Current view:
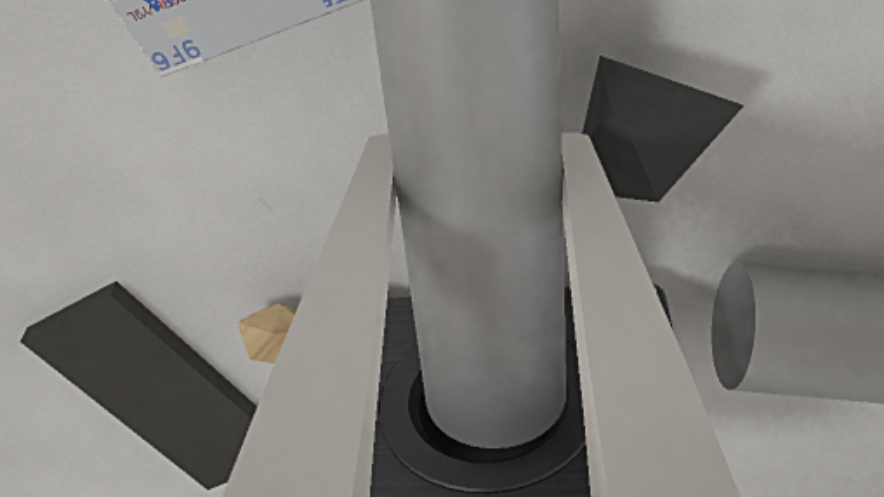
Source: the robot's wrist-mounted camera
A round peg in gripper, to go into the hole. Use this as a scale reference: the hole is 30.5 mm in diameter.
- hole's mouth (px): (488, 396)
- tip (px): (495, 392)
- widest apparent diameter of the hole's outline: 142 px
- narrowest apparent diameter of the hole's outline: 110 px
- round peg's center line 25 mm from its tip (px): (488, 304)
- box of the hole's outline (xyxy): [417, 344, 559, 454]
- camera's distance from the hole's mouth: 21.6 cm
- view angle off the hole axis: 40.7 deg
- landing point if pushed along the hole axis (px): (496, 400)

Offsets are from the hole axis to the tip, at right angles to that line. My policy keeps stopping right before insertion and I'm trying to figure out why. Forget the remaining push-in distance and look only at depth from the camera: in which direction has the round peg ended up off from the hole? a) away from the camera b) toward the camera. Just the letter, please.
b

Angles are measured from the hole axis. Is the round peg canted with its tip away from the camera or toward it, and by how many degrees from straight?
Tip toward the camera, 1.7°

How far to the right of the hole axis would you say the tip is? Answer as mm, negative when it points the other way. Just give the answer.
2

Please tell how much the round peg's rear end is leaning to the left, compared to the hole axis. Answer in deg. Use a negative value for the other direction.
-1.4
